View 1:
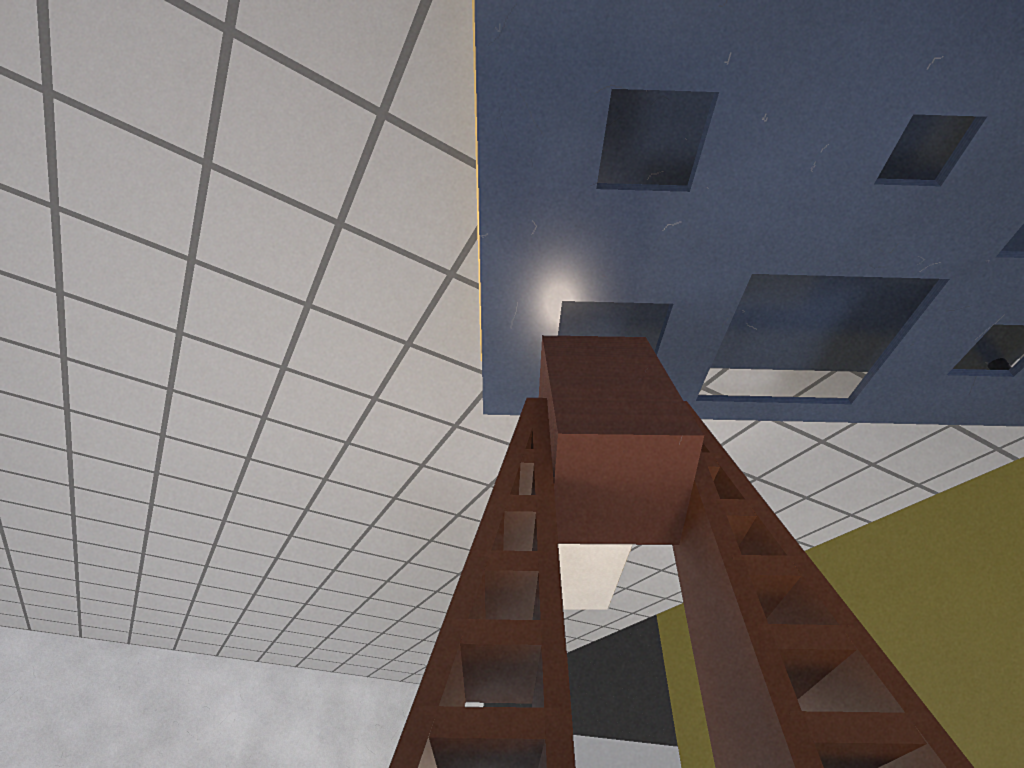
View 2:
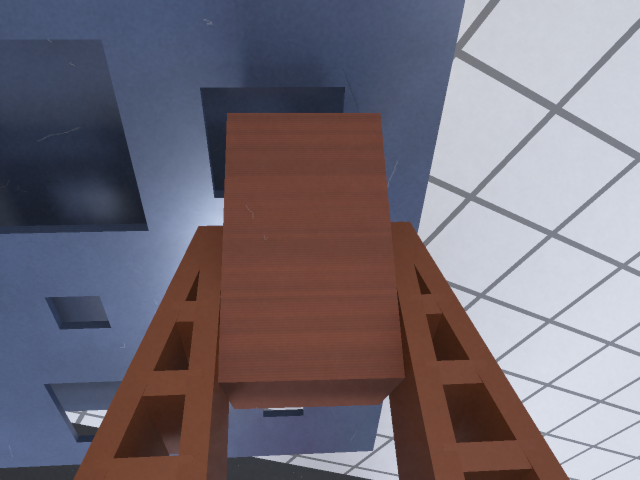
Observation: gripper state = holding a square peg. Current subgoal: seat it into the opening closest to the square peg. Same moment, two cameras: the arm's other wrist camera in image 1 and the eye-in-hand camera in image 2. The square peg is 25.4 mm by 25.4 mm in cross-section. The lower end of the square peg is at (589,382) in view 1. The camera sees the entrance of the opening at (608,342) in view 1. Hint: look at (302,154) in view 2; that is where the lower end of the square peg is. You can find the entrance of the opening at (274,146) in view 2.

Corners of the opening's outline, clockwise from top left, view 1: (562,300), (673,303), (649,378), (552,375)

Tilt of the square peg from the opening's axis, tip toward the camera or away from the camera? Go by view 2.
Toward
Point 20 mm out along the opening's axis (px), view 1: (618,402)

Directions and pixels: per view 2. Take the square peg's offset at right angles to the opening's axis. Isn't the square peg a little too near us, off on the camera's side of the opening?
Yes

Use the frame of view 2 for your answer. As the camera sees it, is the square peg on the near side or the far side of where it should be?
the near side
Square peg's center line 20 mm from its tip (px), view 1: (601,424)

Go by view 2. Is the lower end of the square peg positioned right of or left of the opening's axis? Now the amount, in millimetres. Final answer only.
Right, 5 mm

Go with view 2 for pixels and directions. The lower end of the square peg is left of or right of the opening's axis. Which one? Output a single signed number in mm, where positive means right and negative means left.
5
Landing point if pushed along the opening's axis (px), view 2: (300,124)
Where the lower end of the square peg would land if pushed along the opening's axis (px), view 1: (586,355)
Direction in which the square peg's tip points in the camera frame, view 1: [-0.01, -0.47, 0.88]
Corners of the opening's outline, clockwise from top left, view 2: (199,87), (345,86), (337,195), (214,198)

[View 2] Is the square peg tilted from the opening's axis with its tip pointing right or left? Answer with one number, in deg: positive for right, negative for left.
1
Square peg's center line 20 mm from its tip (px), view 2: (305,253)
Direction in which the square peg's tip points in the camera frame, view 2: [-0.04, -0.92, 0.40]

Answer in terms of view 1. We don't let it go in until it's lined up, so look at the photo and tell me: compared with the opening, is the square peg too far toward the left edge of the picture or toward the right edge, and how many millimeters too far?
Toward the left edge, 6 mm

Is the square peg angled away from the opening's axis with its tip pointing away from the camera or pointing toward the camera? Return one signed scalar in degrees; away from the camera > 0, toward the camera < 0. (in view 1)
20

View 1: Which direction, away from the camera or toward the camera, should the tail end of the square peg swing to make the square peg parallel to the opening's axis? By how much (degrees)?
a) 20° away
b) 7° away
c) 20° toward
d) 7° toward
a
